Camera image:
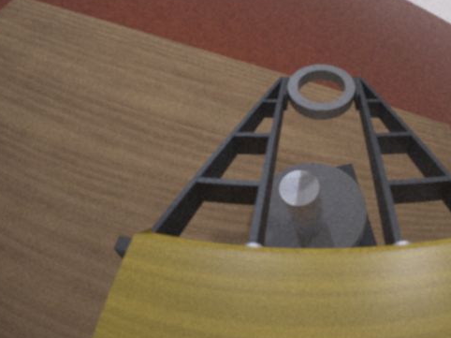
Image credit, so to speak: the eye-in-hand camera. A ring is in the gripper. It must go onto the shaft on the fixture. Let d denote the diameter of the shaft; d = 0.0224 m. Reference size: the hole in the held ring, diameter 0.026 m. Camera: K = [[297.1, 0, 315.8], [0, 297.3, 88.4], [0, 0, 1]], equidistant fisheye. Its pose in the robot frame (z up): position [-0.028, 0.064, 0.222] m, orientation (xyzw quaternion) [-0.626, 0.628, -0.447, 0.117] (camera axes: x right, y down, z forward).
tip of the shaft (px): (299, 187)
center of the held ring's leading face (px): (321, 95)
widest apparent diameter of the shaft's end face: 40 px
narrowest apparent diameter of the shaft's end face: 35 px
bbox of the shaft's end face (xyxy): [279, 170, 319, 205]
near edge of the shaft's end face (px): (301, 205)
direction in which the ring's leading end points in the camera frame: [-0.01, 0.73, 0.68]
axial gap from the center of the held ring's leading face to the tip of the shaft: 30.8 mm
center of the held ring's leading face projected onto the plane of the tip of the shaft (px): (324, 129)
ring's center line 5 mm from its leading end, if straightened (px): (320, 89)

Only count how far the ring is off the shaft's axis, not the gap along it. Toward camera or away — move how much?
37.5 mm toward the camera.

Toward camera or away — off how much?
37.5 mm away from the camera.

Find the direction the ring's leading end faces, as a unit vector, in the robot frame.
[-0.01, -0.41, -0.91]

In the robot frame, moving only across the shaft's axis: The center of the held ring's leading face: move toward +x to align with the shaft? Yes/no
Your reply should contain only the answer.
no

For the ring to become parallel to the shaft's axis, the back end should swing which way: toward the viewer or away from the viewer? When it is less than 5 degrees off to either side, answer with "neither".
neither

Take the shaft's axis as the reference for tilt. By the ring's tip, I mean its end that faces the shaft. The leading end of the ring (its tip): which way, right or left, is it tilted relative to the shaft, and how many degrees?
Left, 5°

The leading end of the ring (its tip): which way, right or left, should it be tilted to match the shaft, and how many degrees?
Right, 5°

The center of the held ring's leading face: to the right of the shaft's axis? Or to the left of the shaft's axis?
right

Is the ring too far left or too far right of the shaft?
right

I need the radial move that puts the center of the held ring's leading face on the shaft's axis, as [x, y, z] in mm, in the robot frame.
[-36.6, 19.2, -10.9]

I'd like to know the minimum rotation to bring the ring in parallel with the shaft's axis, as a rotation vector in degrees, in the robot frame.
[-5, -1, 0]
